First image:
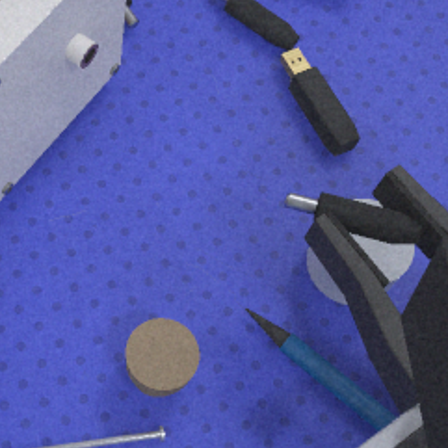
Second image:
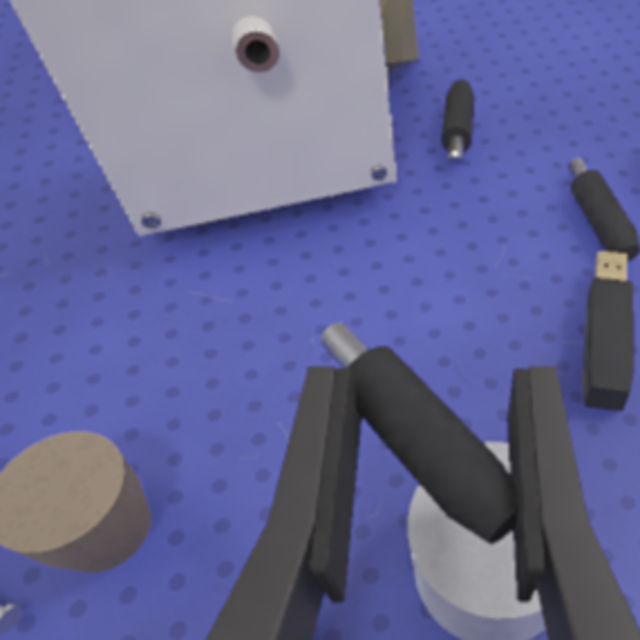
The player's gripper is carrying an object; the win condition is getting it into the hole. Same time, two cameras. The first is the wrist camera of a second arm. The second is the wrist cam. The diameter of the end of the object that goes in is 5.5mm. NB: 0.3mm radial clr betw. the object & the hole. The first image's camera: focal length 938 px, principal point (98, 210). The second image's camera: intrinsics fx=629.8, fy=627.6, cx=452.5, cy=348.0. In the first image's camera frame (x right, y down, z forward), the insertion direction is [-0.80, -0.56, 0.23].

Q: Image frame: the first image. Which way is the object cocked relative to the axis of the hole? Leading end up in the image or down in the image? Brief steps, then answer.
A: Leading end at (285, 199)
30 mm back along its center line: (373, 222)
If it were straight, that would be at (361, 249)
The difference has a component of 29.3 px up in the image
At about 3.03 px/mm, that's 29.3 / 3.03 = 9.7 mm
Its tail end leans asin(9.7 / 30) = 19° that way, so its leading end points down in the image
Answer: Down

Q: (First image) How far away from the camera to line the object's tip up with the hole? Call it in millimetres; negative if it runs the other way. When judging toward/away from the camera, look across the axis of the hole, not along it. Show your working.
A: The first image: leading end at (285, 199), hole at (89, 56)
The second image: leading end at (331, 332), hole at (257, 52)
Let g be the gap along the axis, d the offset away from the first image's camera, and s the offset downward in the first image
s ≈ 4.1 mm
In the first image it looks 81.7 mm out along the axis: 0.94 g + 0.33 d = 81.7
In the second image it looks 44.4 mm out along the axis: 0.45 g + 0.8 d + 0.4 s = 44.4
Solving: g = 84.9 mm, d = 5.7 mm
Answer: -5.7

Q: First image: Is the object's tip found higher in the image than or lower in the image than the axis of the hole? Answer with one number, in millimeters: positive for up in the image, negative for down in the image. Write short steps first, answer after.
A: Leading end at (285, 199), hole at (89, 56)
Gap along the axis ≈ 84.5 mm
Pushed straight in, it lands at (87, 68)
Its miss has a component of 11.7 px down in the image
Scale that way ≈ 2.83 px/mm
Offset = 11.7 / 2.83 = 4.1 mm
Answer: -4.1

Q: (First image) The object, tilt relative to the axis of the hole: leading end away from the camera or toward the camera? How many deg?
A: Toward, 9 degrees
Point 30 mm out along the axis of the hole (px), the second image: (277, 121)
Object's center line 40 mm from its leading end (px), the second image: (484, 499)
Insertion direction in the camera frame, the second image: [-0.32, -0.76, 0.57]
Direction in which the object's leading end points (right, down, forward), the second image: [-0.63, -0.61, 0.48]
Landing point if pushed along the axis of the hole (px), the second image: (260, 79)

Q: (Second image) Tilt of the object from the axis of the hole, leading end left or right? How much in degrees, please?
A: Left, 21 degrees

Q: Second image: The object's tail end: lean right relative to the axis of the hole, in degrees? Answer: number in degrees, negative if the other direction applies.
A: 21
